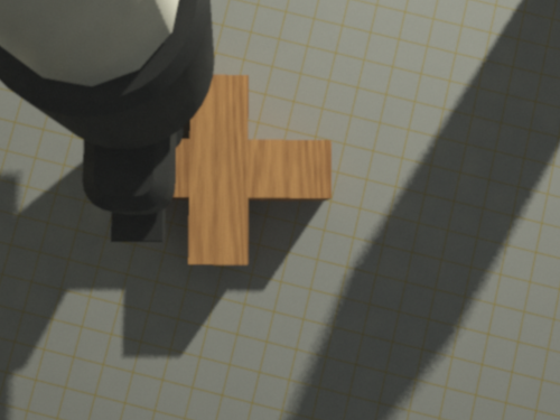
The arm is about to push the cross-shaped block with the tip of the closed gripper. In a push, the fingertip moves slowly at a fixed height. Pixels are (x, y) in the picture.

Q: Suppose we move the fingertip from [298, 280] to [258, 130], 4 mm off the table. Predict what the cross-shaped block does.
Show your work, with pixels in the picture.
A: In the picture, it goes mostly up.
The center of mass is at [219, 170].
The push's line passes right of the center of mass.
Pushing up, right of the center of mass, turns it counterclockwise.
Answer: It slides, and turns counterclockwise by about 40° (seen from above).
